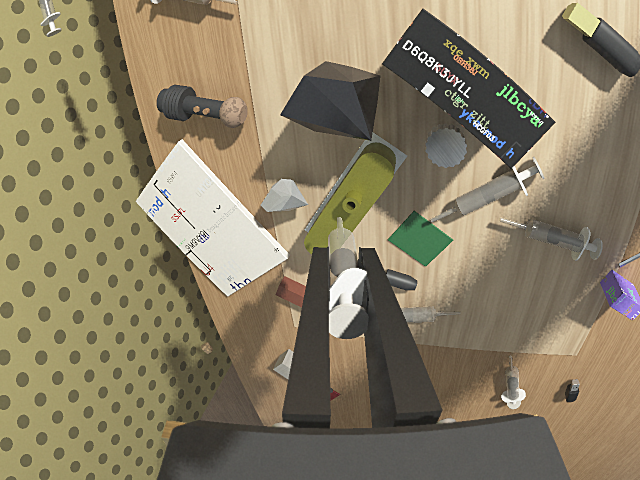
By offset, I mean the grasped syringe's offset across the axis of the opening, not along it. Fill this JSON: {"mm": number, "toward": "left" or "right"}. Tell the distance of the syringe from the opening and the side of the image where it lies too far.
{"mm": 2.9, "toward": "left"}
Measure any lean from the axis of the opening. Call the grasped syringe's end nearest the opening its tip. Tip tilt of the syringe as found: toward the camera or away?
As found, the tip is tilted 5.5° away from the camera.
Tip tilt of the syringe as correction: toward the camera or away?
As correction, the tip should be tilted 5.5° toward the camera.
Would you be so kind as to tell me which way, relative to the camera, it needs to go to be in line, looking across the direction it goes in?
Away from the camera
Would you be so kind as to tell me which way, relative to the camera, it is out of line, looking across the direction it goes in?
Toward the camera
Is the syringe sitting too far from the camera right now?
No
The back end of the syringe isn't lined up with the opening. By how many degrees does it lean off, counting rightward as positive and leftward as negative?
+12.4°
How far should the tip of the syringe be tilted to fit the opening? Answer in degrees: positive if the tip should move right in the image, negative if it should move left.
+12.4°
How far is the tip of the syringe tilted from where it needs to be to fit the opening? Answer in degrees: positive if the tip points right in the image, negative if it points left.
-12.4°
